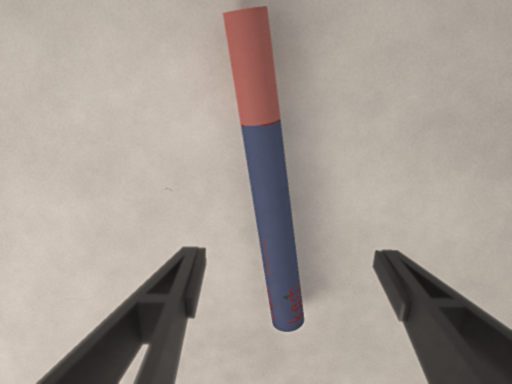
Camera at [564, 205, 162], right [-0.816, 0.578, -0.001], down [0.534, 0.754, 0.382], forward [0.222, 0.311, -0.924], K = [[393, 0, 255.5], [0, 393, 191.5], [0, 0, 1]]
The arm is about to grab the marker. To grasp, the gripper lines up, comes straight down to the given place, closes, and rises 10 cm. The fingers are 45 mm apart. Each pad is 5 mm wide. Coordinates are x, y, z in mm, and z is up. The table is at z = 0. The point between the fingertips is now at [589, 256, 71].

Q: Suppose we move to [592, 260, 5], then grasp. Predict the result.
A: It's held firmly, and lifts cleanly.
